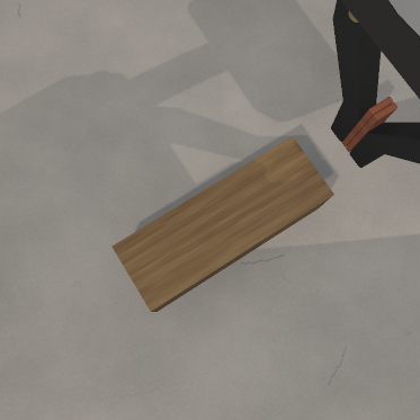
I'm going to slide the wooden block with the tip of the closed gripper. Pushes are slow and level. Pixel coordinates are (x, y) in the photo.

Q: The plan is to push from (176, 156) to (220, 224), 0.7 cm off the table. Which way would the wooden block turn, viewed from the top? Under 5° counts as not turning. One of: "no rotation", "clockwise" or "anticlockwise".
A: no rotation
